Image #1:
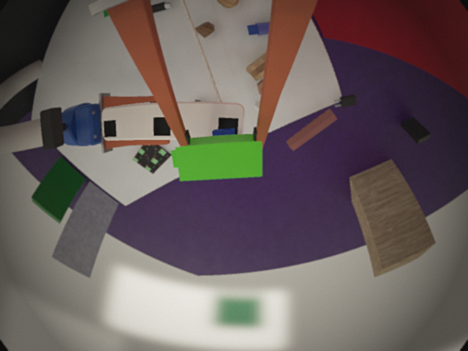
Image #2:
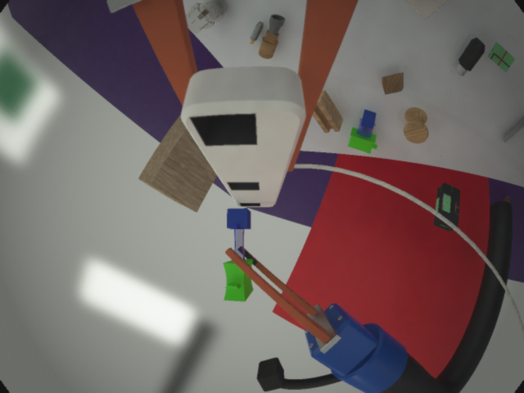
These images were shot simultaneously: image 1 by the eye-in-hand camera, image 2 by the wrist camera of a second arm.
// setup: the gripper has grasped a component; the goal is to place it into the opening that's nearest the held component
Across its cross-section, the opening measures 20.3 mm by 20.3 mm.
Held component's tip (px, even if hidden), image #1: [224, 138]
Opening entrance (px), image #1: [228, 127]
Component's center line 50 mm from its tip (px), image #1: [222, 148]
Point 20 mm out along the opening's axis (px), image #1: [227, 129]
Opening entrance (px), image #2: [250, 204]
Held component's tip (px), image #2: [239, 209]
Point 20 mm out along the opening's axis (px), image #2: [250, 224]
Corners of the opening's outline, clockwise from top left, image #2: [239, 202], [260, 202], [260, 206], [241, 206]
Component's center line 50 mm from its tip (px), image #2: [239, 260]
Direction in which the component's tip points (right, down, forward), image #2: [-0.01, -0.97, 0.23]
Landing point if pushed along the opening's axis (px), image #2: [239, 204]
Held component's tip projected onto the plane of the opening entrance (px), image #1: [225, 137]
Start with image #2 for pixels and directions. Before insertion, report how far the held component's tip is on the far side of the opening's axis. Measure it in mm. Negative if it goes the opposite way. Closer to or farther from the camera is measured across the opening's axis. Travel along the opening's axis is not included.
-1.6
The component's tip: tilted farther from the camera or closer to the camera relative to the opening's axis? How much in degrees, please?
Farther, 1°
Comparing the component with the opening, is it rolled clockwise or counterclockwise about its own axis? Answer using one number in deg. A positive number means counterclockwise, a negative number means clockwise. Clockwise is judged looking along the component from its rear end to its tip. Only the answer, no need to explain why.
+7
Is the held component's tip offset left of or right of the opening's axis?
Left
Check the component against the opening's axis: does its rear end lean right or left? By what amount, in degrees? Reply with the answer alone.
Right, 1°
